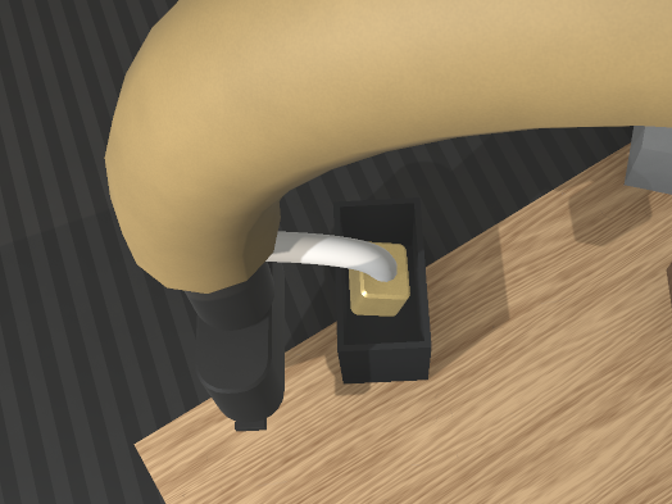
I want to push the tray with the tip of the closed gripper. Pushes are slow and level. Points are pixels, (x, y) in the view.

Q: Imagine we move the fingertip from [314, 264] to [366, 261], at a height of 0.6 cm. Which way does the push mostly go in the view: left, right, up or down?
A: right

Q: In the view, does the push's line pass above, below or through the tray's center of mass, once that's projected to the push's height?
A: Above it

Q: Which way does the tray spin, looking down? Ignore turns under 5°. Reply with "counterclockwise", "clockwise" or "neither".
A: clockwise
